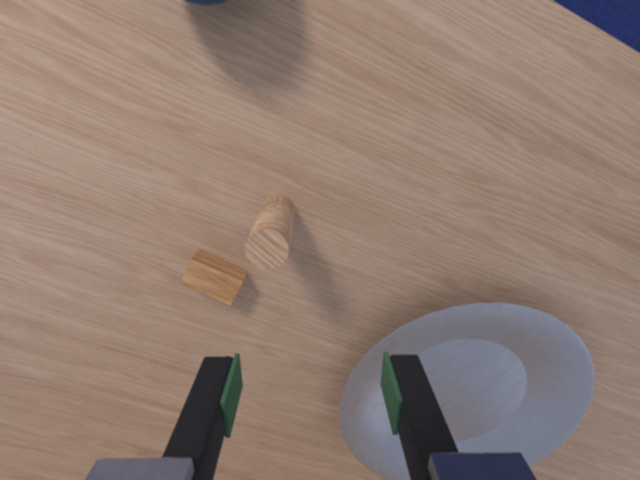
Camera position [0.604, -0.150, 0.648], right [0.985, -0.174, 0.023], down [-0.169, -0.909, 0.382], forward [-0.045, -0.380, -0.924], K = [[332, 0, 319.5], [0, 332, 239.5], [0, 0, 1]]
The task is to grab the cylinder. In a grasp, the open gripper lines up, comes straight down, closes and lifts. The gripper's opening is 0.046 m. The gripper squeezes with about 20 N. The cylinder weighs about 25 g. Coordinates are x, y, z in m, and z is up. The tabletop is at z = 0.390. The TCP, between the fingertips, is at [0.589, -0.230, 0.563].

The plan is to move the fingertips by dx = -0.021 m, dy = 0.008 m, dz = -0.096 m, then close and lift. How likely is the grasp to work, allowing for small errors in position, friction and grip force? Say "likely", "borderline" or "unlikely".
borderline
